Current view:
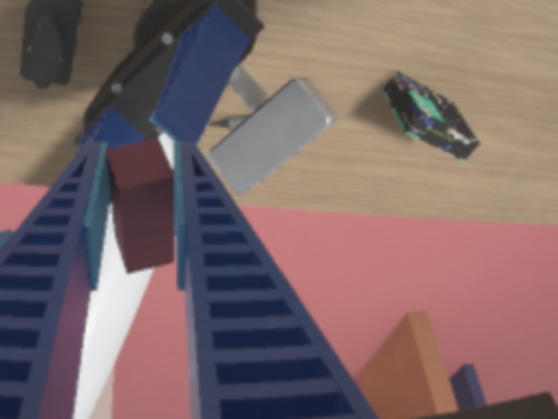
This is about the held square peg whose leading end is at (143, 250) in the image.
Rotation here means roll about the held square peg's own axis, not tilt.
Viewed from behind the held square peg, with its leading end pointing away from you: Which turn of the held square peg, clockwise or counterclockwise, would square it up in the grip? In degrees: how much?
Clockwise, 17°
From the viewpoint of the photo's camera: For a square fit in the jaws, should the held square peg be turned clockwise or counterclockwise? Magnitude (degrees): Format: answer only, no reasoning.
Clockwise, 17°
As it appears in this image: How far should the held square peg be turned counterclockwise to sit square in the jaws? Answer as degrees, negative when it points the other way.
-17
